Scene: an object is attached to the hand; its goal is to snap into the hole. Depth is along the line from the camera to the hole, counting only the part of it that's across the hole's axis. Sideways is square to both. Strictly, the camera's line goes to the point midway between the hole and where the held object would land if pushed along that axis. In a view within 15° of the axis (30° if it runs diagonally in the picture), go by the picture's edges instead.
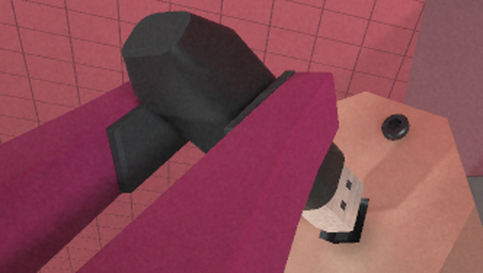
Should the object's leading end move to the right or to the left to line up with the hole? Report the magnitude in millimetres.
left, 0.3 mm
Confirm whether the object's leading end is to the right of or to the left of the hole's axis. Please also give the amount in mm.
right, 0.3 mm
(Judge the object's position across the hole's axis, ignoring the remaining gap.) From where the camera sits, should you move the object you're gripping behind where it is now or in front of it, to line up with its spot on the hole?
Behind
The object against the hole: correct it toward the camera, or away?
away
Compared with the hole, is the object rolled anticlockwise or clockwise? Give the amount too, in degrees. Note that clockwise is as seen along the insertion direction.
clockwise, 2°
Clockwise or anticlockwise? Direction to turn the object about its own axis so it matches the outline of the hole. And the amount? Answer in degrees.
anticlockwise, 2°
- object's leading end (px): (339, 209)
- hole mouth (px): (344, 220)
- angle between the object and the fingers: 59°
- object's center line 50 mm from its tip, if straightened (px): (222, 24)
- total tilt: 7°
